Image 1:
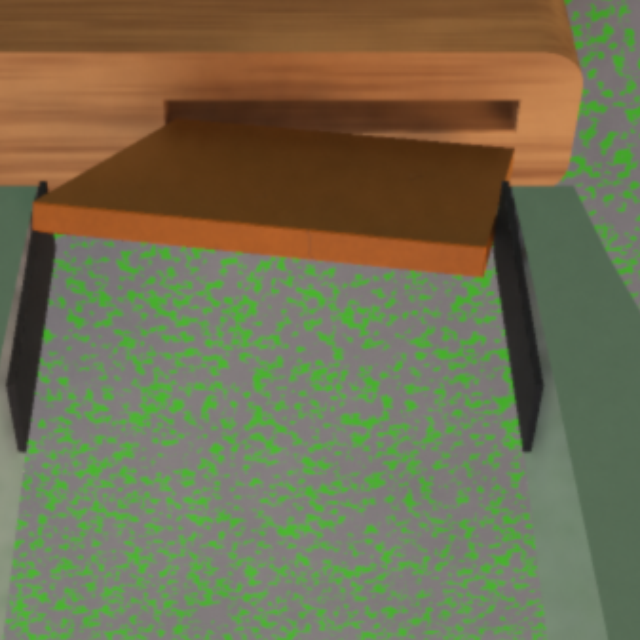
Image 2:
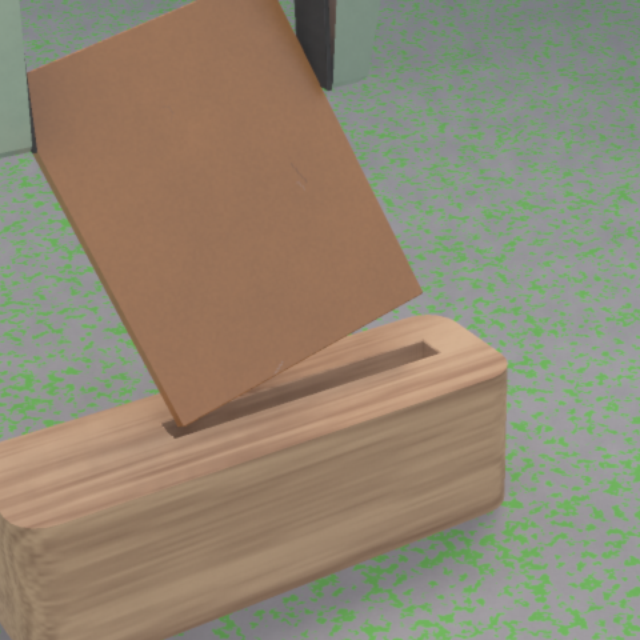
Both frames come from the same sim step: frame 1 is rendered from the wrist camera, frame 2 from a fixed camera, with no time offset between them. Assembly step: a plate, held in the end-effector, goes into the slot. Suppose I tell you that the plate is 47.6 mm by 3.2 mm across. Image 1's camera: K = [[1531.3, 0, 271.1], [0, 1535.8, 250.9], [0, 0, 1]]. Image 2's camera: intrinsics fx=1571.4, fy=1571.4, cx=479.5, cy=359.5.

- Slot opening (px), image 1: (341, 116)
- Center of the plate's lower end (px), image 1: (341, 144)
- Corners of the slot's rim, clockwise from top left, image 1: (164, 101), (519, 101), (514, 131), (166, 131)
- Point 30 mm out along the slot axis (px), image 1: (348, 265)
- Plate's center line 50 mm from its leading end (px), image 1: (270, 220)
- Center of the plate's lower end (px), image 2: (305, 358)
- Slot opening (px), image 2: (305, 386)
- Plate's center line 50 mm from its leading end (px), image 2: (162, 80)
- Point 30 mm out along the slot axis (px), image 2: (297, 221)
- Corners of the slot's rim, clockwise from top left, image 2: (160, 422), (422, 339), (440, 352), (175, 437)
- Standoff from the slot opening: 5.6 mm
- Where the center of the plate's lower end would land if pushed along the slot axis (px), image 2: (306, 387)
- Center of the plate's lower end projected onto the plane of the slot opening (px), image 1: (340, 118)

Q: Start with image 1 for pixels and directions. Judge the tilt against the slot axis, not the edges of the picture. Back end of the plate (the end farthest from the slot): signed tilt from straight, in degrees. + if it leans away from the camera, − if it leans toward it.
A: -31°

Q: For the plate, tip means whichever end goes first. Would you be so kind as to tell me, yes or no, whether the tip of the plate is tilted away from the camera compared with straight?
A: Yes

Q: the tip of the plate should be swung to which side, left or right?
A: left
